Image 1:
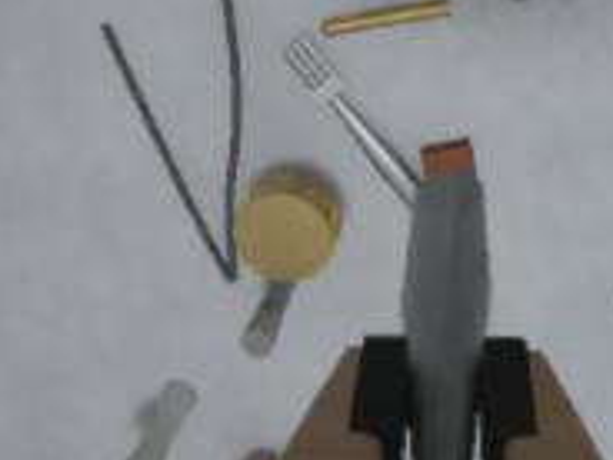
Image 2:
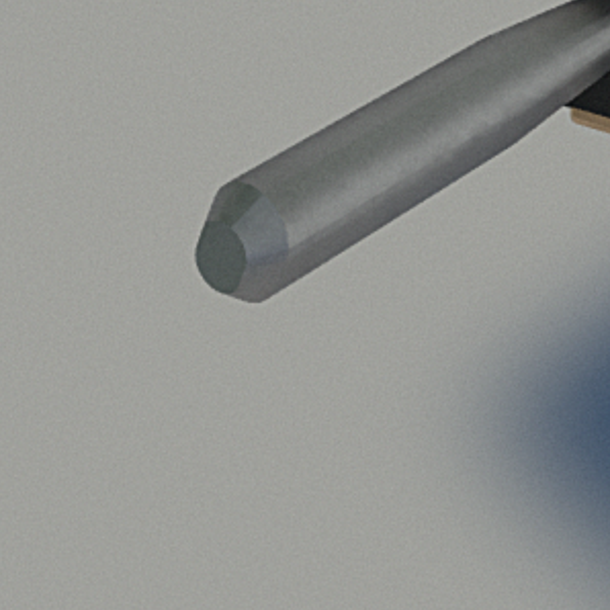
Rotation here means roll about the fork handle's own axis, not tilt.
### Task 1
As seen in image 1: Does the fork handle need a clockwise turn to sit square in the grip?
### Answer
yes
